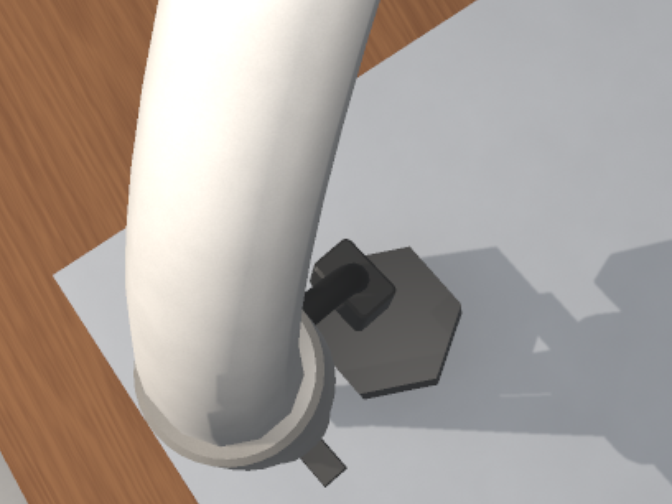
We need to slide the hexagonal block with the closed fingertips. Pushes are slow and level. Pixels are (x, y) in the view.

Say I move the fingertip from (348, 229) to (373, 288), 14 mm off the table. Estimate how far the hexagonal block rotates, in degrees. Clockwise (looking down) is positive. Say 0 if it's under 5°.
0
